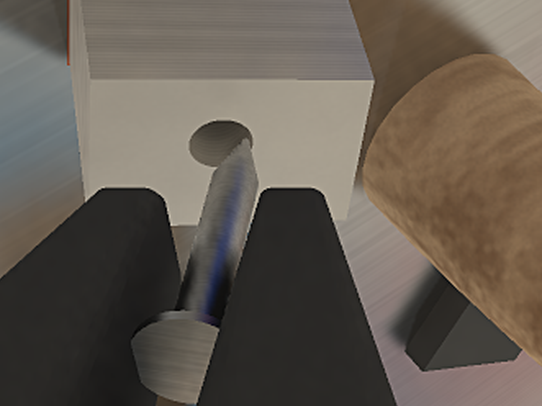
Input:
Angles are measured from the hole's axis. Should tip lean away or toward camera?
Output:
toward

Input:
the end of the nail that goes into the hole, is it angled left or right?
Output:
right

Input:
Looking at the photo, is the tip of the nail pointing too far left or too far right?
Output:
It's pointing too far right.

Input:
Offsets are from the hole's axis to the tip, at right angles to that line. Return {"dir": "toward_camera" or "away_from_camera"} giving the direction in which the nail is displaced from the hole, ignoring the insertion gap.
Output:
{"dir": "toward_camera"}

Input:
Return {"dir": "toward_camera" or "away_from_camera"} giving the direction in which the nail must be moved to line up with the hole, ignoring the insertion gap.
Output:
{"dir": "away_from_camera"}

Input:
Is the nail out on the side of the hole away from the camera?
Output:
No

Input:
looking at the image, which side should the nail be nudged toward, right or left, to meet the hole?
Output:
left

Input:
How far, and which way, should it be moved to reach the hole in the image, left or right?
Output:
2.5 mm left
